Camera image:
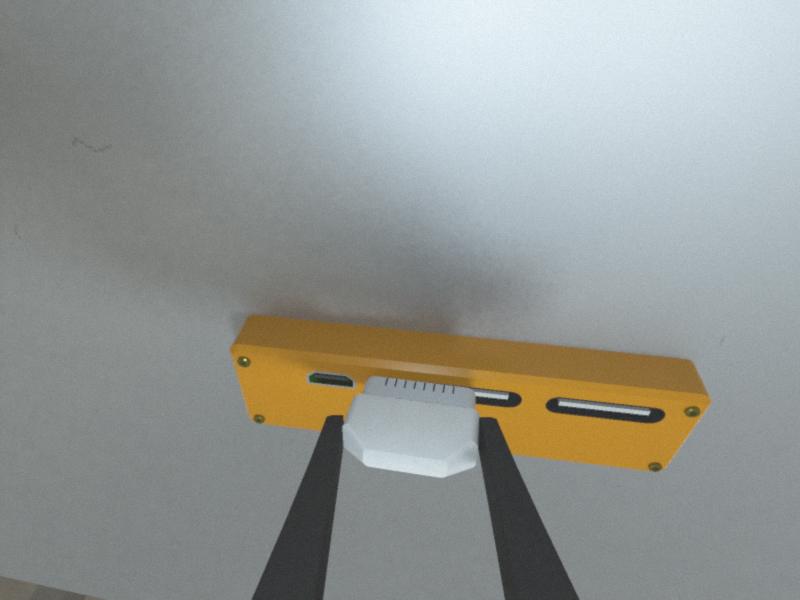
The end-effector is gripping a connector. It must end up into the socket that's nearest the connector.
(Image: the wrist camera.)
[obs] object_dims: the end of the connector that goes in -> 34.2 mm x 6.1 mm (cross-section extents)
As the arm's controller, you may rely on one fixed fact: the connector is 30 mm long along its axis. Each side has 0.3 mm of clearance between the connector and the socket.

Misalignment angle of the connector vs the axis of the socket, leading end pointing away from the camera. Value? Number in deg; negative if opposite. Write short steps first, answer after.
Leading end at (420,388)
20 mm back along its center line: (410,436)
If it were straight, that would be at (414,444)
The difference has a component of 7.0 px toward the camera
At about 2.1 px/mm, that's 7.0 / 2.1 = 3.3 mm
Its rear end leans asin(3.3 / 20) = 9° that way, so its leading end points away from the camera
Answer: 9
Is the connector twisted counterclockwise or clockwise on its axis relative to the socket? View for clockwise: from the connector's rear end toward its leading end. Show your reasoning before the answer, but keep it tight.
Across its leading end, its midline runs from (367,382) to (474,395)
Matched to the socket, that would run from (367,380) to (474,397)
So it's rolled about 2° counterclockwise
Answer: counterclockwise
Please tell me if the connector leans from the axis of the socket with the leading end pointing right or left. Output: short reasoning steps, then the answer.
Leading end at (420,388)
20 mm back along its center line: (410,436)
If it were straight, that would be at (414,444)
The difference has a component of 3.9 px left
At about 3.61 px/mm, that's 3.9 / 3.61 = 1.1 mm
Its rear end leans asin(1.1 / 20) = 3° that way, so its leading end points right
Answer: right
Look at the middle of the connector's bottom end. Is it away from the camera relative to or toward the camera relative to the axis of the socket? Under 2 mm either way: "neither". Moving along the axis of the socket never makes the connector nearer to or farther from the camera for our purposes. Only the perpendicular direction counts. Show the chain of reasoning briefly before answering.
Leading end at (420,388), socket at (464,394)
Gap along the axis ≈ 2.6 mm
Pushed straight in, it lands at (421,382)
Its miss has a component of 8.3 px toward the camera
Scale that way ≈ 2.07 px/mm
Offset = 8.3 / 2.07 = 4.0 mm
Answer: toward
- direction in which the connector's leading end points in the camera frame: [0.18, -0.49, 0.85]
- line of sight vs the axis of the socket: 50°
